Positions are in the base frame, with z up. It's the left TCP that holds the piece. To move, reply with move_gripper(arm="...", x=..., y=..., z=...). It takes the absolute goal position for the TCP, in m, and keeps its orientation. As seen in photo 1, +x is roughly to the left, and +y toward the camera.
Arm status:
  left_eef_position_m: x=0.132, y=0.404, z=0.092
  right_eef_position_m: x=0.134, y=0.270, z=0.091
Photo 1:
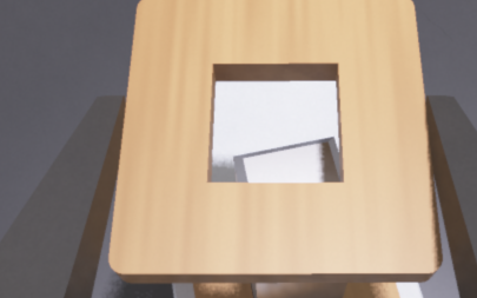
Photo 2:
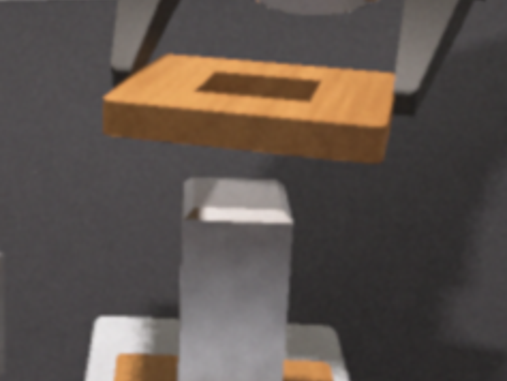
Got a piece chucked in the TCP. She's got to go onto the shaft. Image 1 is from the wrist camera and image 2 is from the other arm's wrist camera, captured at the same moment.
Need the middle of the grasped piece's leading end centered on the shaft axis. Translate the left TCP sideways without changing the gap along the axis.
move_gripper(arm="left", x=0.127, y=0.406, z=0.092)
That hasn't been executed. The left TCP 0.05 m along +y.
move_gripper(arm="left", x=0.132, y=0.454, z=0.092)
